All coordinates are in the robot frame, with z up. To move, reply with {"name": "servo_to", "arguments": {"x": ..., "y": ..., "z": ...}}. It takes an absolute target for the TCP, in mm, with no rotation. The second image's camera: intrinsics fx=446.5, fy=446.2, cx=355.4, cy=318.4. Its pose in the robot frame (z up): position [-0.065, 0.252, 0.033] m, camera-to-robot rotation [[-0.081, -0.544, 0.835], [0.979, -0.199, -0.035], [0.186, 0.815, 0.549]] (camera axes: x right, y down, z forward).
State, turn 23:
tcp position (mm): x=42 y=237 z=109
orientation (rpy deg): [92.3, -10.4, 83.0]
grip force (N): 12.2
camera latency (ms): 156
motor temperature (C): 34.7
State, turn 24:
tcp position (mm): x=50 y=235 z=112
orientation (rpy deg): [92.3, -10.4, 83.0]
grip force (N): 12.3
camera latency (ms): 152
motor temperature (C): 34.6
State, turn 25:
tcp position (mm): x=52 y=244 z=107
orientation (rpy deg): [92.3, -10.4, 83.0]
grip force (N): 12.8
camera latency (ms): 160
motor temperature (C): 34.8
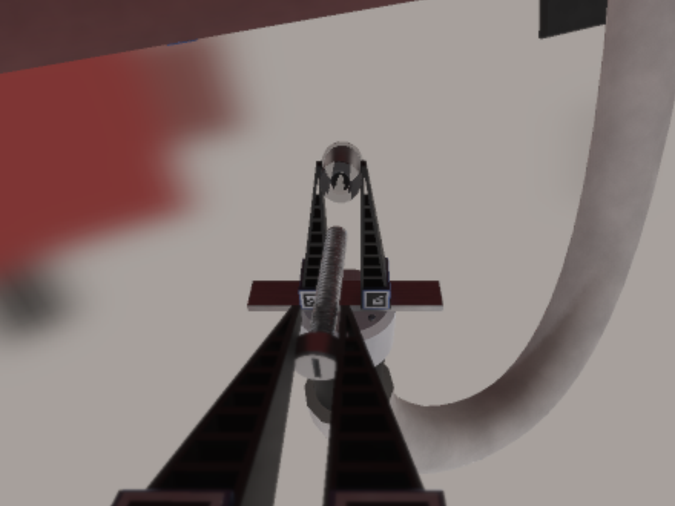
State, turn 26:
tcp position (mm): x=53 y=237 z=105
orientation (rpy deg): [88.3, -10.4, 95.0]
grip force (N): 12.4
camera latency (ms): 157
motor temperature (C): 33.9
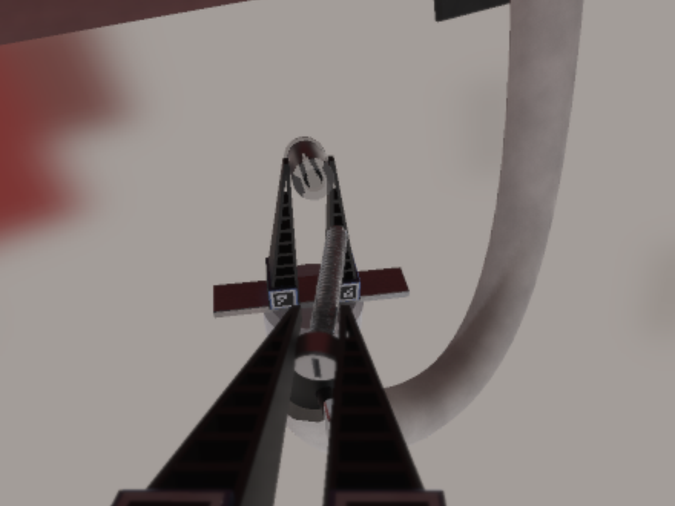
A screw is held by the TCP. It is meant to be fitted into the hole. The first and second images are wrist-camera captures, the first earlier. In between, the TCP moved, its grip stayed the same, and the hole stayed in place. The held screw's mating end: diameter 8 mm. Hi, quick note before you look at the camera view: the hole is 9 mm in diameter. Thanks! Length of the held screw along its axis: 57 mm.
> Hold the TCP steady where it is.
{"name": "servo_to", "arguments": {"x": 53, "y": 237, "z": 105}}
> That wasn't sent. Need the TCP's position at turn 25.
x=52 y=244 z=107
